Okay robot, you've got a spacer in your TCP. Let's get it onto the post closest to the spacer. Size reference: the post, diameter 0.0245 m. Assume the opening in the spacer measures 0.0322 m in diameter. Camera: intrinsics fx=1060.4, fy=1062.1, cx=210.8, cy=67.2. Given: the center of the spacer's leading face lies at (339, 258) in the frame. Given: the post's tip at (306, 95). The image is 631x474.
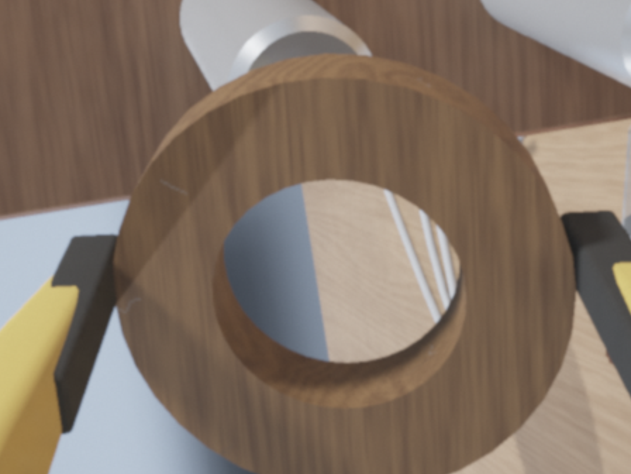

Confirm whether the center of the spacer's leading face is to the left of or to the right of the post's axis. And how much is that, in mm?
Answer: Left, 0.8 mm
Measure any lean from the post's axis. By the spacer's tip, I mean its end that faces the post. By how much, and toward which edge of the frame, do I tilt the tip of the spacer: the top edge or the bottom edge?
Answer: 2° toward the bottom edge
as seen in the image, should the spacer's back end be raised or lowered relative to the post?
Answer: it should be raised.
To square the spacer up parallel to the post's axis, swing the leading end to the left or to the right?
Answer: Left
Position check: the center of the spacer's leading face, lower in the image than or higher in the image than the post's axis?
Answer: Lower
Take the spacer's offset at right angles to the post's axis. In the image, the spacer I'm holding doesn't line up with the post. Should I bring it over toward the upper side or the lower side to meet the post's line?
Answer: upper
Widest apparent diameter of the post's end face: 131 px
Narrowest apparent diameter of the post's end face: 122 px
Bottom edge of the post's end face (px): (304, 157)
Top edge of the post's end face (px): (307, 30)
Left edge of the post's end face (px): (241, 97)
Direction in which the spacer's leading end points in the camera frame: [0.15, -0.28, 0.95]
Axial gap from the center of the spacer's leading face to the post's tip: 24.8 mm
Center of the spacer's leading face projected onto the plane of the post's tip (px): (298, 194)
